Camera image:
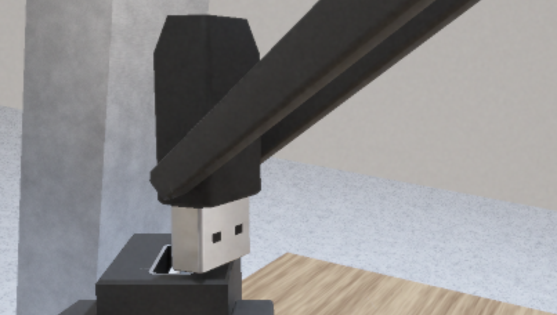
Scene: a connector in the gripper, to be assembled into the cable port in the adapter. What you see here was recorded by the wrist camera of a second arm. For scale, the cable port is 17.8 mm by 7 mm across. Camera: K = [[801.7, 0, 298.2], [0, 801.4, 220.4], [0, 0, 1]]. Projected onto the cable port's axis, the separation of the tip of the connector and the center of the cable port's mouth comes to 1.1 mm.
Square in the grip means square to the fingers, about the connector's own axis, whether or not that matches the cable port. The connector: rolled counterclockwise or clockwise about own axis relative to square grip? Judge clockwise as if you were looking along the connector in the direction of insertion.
clockwise
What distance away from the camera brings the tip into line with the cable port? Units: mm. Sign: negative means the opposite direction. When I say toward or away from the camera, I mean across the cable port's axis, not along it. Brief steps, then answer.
Tip at (212, 261), cable port at (178, 258)
Gap along the axis ≈ 1.1 mm
Pushed straight in, it lands at (212, 267)
Its miss has a component of 10.1 px closer to the camera
Scale that way ≈ 1.62 px/mm
Offset = 10.1 / 1.62 = 6.2 mm
Answer: 6.2
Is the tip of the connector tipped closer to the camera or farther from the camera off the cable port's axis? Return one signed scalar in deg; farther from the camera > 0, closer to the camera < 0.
-3
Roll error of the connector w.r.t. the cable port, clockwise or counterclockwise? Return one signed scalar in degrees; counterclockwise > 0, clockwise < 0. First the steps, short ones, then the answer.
Across its tip, its midline runs from (197, 259) to (228, 263)
Matched to the cable port, that would run from (194, 261) to (230, 261)
So it's rolled about 25° clockwise
Answer: -25
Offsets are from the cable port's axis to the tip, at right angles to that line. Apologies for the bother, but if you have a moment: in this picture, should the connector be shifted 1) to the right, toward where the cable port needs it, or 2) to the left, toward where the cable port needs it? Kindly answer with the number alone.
2
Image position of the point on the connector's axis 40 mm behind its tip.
(208, 30)
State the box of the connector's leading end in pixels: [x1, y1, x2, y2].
[170, 249, 251, 274]
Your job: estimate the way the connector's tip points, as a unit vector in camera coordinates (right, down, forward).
[0.00, 0.98, 0.19]
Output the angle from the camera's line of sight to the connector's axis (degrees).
76°
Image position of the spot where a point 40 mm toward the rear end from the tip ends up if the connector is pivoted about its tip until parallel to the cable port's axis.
(206, 30)
